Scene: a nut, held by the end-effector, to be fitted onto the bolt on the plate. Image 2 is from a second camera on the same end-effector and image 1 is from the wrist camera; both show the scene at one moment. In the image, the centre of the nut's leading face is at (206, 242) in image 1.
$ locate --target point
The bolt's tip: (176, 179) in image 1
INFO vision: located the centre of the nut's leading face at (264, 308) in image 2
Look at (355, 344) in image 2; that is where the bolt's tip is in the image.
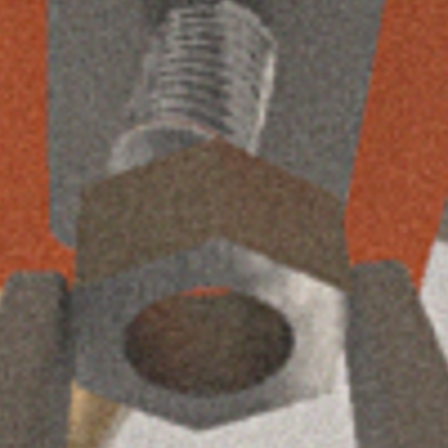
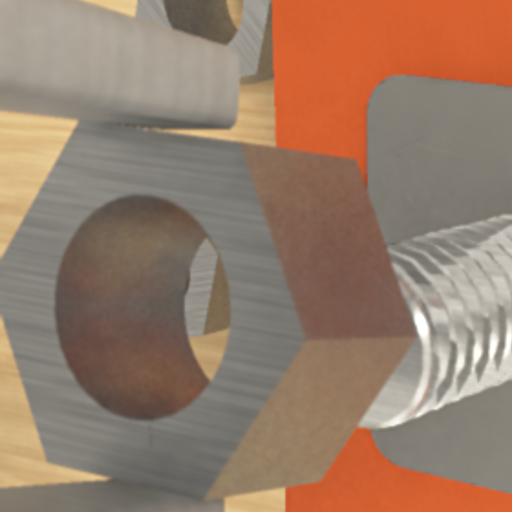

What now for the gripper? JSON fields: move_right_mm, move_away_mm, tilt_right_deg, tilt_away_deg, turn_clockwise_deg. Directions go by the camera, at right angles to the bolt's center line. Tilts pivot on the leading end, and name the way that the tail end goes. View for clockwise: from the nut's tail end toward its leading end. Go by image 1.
{"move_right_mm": -6.1, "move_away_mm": 2.0, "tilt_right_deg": -11, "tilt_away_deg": -1, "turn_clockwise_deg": 0}
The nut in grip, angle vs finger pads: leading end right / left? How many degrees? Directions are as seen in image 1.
0°
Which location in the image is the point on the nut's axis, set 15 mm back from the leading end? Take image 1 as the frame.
(208, 332)
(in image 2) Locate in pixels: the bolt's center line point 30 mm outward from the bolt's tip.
(141, 412)
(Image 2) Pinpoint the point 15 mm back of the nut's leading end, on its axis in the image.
(156, 308)
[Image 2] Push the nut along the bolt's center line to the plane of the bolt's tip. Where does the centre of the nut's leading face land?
(346, 286)
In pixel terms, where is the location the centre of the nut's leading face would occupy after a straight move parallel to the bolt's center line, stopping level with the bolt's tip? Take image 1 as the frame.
(221, 180)
